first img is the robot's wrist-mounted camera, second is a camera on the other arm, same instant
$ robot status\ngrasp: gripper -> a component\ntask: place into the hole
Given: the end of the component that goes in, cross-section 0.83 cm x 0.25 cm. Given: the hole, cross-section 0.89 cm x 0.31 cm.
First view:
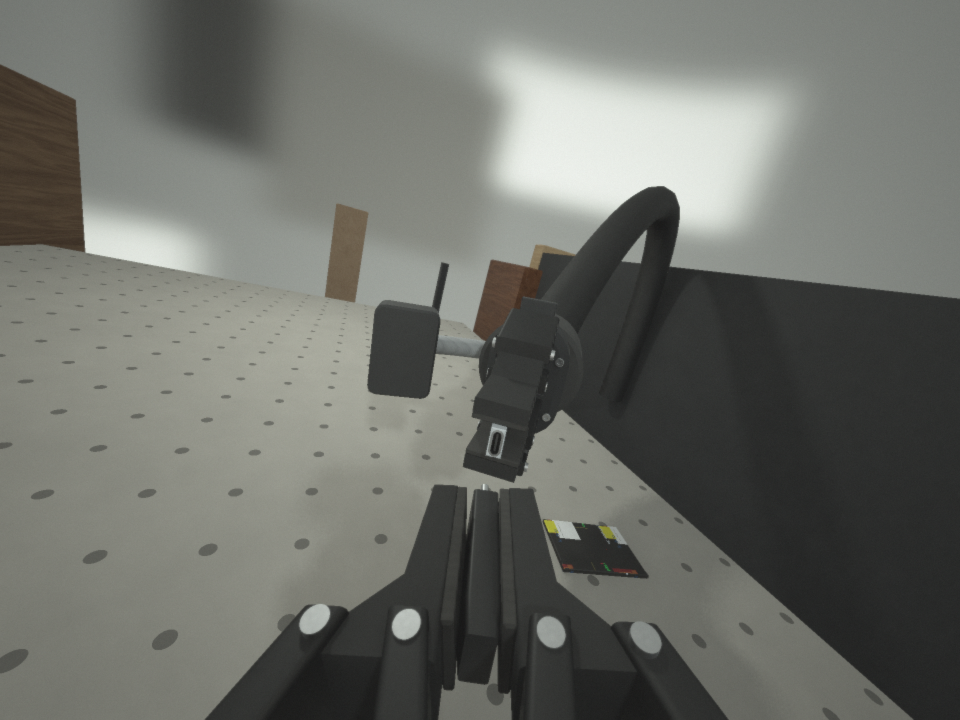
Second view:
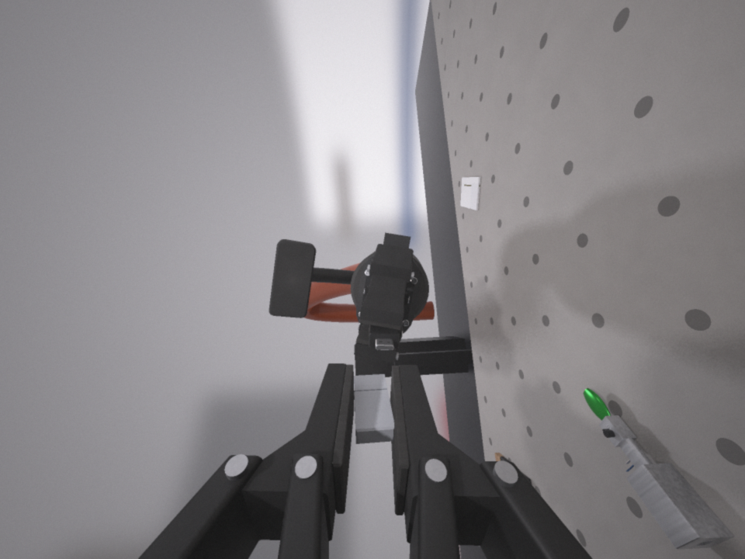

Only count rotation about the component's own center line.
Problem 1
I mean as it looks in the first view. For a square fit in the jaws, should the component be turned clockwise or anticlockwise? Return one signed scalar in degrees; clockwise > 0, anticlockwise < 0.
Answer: -7
